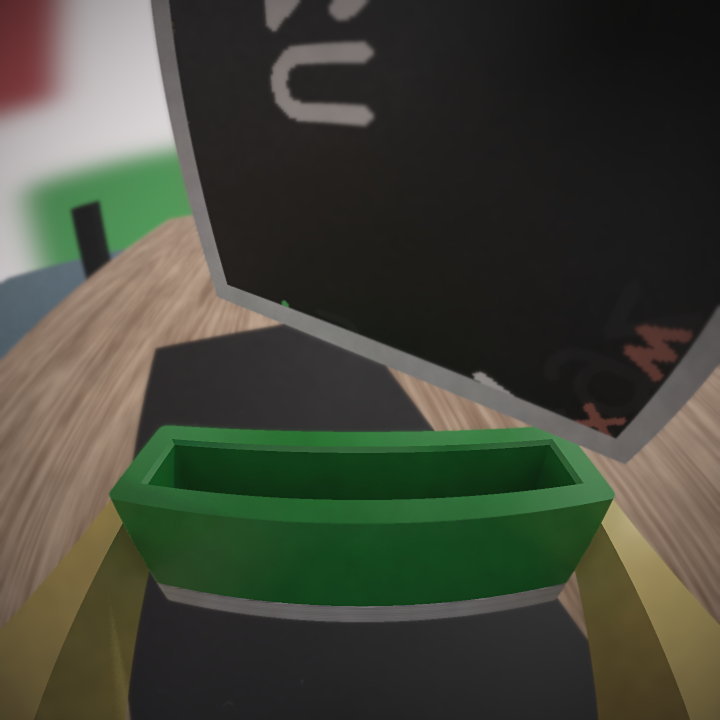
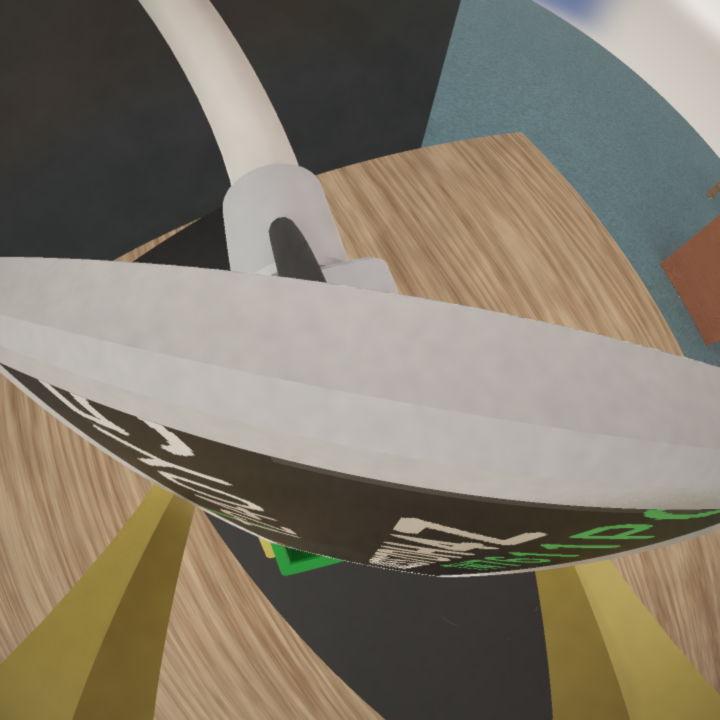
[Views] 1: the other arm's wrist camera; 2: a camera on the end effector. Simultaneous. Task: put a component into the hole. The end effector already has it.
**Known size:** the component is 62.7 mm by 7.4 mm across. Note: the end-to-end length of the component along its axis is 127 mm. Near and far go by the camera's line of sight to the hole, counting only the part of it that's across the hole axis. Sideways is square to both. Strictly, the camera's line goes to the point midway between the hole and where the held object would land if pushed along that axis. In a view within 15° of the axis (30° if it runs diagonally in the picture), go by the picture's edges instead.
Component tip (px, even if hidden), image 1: [406, 357]
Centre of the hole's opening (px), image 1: [362, 471]
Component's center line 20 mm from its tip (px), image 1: [420, 219]
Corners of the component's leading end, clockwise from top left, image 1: [230, 300], [249, 285], [615, 428], [612, 457]
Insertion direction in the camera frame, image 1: [0.00, 0.93, 0.38]
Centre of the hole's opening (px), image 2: [365, 529]
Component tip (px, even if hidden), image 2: [358, 553]
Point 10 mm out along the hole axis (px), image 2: [369, 537]
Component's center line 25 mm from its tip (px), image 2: [358, 548]
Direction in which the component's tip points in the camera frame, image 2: [-0.01, 0.55, 0.84]
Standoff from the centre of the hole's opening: 17 mm
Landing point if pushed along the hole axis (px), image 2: [353, 538]
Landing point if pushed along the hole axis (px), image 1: [400, 461]
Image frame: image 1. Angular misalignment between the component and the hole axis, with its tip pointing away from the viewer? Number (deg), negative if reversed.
26
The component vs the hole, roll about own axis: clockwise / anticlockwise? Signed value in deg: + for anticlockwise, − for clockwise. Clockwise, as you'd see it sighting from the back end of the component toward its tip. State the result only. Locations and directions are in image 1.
-29
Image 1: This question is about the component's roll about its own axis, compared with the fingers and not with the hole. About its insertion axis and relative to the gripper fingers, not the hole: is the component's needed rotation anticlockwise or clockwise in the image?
anticlockwise
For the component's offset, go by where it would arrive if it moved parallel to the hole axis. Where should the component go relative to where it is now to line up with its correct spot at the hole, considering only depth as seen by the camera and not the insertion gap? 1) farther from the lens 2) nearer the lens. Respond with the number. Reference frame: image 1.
2
